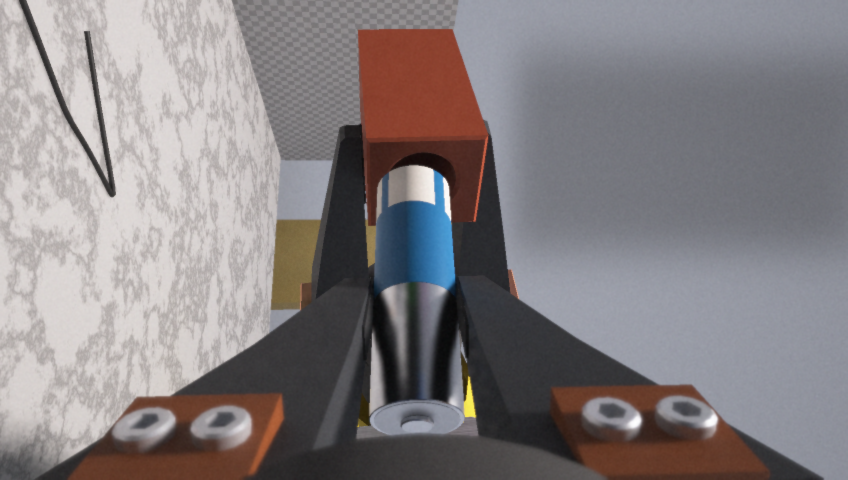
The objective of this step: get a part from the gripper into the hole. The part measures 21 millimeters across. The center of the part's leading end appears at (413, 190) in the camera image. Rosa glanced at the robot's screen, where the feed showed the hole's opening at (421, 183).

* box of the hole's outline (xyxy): [387, 155, 456, 210]
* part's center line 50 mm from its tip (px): (415, 340)
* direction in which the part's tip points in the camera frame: [-0.02, -0.77, 0.63]
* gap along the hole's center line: 6.4 mm
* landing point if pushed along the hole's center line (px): (410, 177)

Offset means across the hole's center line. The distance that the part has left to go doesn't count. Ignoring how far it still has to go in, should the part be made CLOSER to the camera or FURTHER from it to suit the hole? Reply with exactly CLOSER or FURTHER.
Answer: FURTHER

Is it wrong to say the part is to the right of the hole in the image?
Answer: Yes

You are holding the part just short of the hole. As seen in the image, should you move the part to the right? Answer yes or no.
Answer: Yes

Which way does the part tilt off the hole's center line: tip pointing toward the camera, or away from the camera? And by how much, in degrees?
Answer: toward, 6°

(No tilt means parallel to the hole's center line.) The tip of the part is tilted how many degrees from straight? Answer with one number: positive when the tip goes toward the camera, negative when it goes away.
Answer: +6°
